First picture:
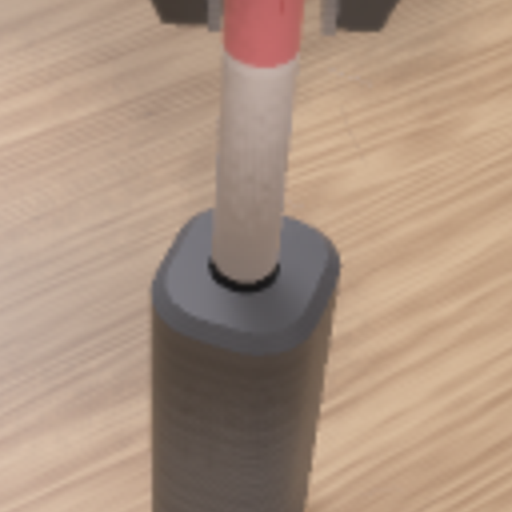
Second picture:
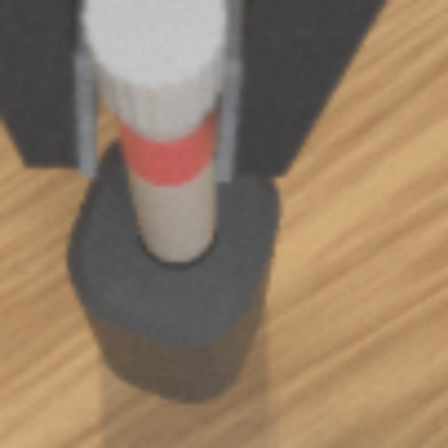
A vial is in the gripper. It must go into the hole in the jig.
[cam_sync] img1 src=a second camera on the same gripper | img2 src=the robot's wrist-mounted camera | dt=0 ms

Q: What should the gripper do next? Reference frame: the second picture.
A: It's lined up and straight, so slide it straight in.
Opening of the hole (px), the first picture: (244, 266)
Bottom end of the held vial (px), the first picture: (244, 259)
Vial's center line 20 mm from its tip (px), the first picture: (253, 145)
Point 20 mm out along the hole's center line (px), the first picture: (252, 154)
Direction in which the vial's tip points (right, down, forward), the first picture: [-0.09, 0.63, 0.77]
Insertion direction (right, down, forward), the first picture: [-0.08, 0.63, 0.77]
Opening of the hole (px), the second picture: (177, 229)
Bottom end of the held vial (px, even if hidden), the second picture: (177, 226)
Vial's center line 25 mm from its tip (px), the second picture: (171, 170)
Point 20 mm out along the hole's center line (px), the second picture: (173, 186)
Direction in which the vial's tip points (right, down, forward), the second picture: [0.01, 0.04, 1.00]
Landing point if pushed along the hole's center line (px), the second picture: (177, 229)
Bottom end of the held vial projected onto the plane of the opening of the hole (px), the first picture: (244, 266)
